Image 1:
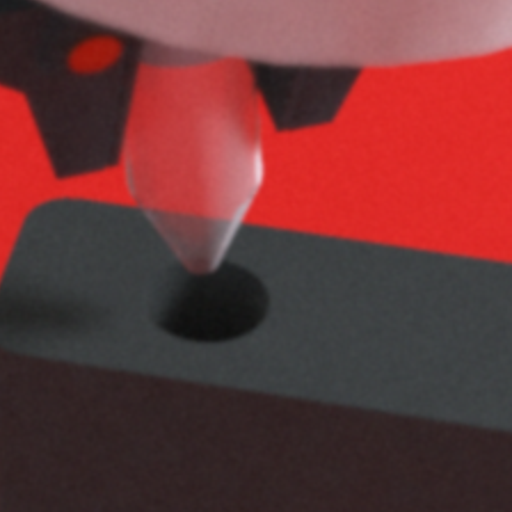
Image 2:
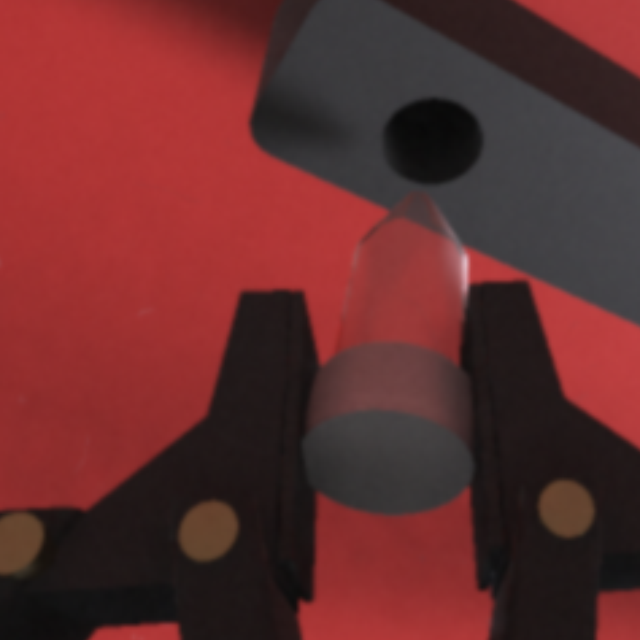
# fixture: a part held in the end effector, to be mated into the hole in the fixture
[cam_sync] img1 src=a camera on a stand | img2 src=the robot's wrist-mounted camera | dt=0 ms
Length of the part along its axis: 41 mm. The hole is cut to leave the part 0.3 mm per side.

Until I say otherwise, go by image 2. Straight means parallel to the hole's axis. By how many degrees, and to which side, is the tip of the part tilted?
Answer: 7° to the right
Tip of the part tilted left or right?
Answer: Right
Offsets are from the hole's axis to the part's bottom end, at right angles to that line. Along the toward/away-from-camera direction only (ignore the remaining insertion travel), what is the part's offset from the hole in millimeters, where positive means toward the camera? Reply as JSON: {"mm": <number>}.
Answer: {"mm": -3}
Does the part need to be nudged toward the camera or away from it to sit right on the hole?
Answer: Toward it
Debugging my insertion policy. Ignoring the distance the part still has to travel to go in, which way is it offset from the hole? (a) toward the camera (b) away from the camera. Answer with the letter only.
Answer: b
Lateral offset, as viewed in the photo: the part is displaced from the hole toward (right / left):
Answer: Left
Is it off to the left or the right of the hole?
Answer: left
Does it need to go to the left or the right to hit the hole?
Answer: right
